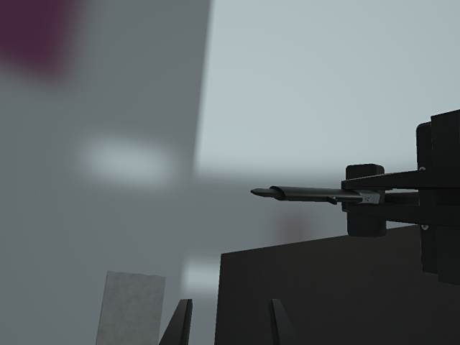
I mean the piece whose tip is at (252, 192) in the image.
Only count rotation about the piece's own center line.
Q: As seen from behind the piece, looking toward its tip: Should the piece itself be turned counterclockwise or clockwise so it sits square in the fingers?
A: Clockwise

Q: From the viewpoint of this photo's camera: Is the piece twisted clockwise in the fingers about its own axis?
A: Yes

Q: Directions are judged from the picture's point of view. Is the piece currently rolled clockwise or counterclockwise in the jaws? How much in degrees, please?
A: Clockwise, 16.5°
